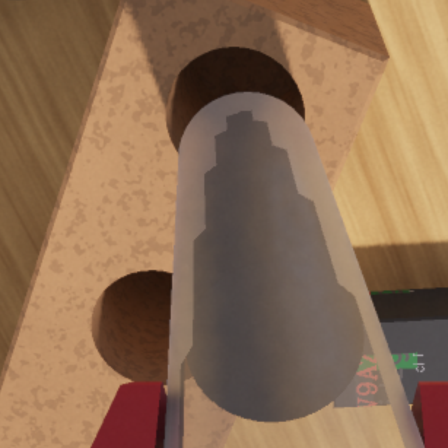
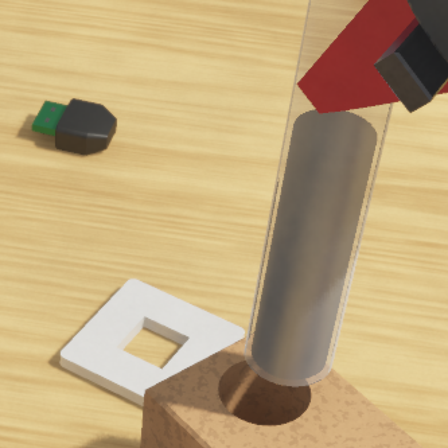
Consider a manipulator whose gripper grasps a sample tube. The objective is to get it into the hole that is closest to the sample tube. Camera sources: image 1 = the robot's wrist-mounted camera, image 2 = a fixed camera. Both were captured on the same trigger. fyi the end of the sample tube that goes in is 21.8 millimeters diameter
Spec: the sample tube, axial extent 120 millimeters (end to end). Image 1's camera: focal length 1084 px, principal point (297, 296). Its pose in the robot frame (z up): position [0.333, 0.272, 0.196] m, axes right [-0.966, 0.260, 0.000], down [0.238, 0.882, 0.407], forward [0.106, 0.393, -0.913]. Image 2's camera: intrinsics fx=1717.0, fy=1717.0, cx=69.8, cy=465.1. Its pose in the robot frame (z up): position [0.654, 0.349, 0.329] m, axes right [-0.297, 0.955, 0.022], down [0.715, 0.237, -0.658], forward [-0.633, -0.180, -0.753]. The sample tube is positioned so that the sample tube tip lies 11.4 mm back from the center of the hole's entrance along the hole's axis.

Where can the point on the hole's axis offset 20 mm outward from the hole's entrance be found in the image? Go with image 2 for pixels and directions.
(273, 334)
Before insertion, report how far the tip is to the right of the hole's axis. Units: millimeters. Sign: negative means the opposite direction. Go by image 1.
+3
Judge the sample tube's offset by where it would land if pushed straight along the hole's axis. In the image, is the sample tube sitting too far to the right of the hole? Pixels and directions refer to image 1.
Yes
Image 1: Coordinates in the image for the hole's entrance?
(235, 117)
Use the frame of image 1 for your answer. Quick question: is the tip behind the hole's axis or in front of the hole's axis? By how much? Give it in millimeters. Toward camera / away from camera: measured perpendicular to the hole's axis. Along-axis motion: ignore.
3 mm behind
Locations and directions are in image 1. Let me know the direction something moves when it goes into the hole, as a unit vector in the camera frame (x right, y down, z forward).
[0.00, -0.41, 0.91]
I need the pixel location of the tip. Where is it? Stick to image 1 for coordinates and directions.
(247, 158)
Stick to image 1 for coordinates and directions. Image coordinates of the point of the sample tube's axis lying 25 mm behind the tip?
(255, 211)
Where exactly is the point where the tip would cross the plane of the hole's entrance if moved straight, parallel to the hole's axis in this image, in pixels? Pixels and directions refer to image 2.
(282, 391)
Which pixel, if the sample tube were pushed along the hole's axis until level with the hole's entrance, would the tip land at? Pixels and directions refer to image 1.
(250, 138)
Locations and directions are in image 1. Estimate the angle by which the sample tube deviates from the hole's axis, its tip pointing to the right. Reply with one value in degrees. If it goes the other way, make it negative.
-5
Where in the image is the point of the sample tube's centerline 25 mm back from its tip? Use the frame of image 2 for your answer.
(304, 279)
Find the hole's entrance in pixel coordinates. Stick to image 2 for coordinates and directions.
(264, 391)
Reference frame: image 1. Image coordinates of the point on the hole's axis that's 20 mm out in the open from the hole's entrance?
(228, 151)
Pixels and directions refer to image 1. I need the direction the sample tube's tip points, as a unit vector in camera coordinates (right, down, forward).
[-0.09, -0.41, 0.91]
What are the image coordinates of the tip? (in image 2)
(287, 359)
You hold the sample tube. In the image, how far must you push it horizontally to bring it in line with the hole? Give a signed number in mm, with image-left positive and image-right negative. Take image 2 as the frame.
+4 mm
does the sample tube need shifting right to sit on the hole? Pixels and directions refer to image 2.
no
